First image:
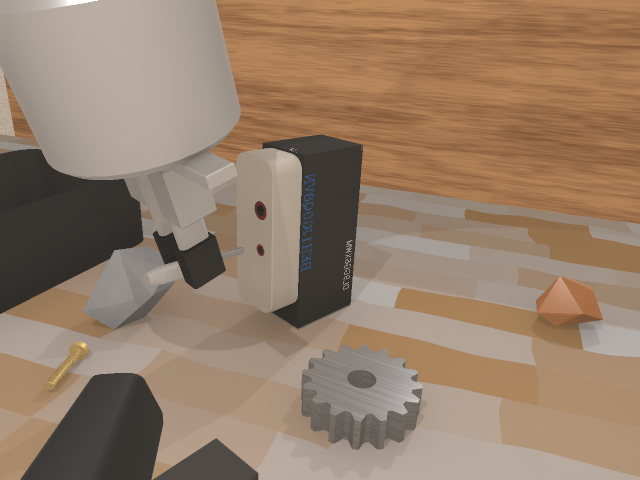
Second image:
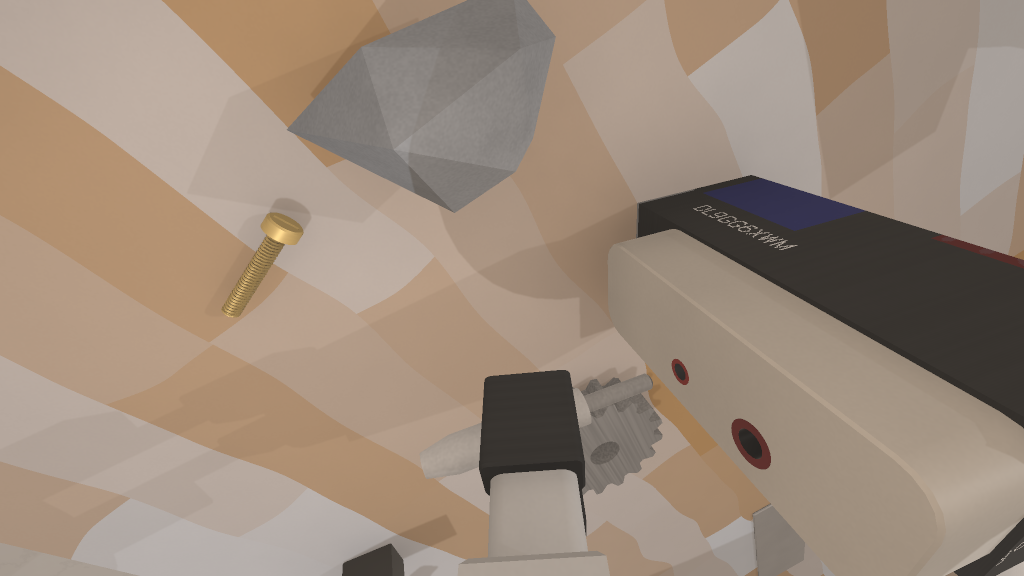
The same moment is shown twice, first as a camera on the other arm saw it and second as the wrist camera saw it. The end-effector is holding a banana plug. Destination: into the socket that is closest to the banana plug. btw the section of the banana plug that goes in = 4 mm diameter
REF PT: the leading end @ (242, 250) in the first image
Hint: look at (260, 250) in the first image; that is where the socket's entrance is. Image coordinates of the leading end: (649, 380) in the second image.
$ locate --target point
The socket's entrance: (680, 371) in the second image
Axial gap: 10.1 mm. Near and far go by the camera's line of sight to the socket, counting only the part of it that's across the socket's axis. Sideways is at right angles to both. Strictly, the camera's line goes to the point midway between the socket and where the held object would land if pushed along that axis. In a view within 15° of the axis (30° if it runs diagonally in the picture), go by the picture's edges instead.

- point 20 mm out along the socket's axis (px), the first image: (230, 259)
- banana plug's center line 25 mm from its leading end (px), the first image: (203, 262)
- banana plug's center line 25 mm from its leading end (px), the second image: (555, 415)
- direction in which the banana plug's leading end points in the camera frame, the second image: [0.94, -0.29, 0.17]
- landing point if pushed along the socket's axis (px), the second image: (685, 368)
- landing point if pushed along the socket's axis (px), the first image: (257, 245)

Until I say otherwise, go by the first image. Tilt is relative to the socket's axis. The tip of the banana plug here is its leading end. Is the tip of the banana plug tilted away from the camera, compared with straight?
Yes

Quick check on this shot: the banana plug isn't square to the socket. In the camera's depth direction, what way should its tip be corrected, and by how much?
Toward the camera, 2°

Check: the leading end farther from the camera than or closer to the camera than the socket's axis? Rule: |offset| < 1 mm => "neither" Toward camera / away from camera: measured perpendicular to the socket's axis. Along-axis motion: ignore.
farther

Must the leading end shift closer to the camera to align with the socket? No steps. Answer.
yes

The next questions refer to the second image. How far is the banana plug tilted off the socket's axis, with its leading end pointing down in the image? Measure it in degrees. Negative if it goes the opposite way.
-2

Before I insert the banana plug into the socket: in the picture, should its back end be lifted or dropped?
Lifted
